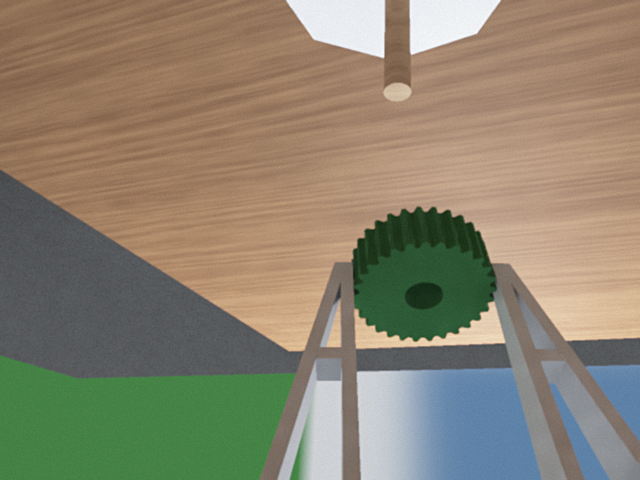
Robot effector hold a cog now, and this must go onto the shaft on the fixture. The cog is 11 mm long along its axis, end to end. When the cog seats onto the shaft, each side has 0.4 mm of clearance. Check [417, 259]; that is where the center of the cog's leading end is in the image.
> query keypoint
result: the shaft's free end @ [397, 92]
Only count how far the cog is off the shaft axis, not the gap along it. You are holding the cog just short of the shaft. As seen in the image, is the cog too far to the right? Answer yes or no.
Yes
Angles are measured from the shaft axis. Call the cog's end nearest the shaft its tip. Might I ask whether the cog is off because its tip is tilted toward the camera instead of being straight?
No
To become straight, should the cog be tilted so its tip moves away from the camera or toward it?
It should be tilted so its tip moves toward the camera.
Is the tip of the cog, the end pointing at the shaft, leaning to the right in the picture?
No
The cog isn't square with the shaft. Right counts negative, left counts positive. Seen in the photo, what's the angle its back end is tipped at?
-5.2°
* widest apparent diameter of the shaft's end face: 28 px
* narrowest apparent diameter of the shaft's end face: 18 px
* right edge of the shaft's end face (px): [411, 91]
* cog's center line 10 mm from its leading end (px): [423, 291]
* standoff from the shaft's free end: 48 mm
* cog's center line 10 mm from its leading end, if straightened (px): [418, 301]
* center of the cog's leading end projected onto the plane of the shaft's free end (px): [414, 92]
